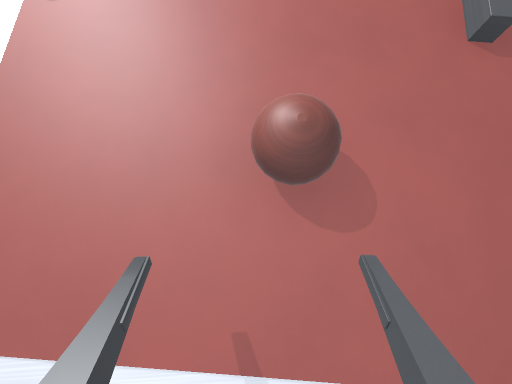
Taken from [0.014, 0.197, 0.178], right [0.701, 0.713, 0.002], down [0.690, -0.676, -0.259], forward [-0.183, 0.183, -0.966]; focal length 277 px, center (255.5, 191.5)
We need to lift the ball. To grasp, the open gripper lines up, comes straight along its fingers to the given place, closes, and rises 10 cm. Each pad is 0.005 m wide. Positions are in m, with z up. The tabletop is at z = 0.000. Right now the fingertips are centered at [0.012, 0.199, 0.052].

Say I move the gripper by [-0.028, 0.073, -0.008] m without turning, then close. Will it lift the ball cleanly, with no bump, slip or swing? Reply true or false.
false

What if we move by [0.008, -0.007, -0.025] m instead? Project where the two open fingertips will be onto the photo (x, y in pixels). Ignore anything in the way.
[167, 281] and [345, 279]

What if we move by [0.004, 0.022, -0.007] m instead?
[196, 233] and [389, 232]

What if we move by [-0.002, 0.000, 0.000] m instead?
[147, 256] and [355, 254]

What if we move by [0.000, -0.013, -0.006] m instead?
[132, 280] and [336, 279]

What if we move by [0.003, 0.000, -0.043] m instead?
[180, 265] and [336, 263]

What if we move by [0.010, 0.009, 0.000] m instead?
[181, 261] and [389, 259]

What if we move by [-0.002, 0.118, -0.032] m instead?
[313, 124] and [459, 123]

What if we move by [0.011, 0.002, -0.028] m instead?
[186, 272] and [358, 271]
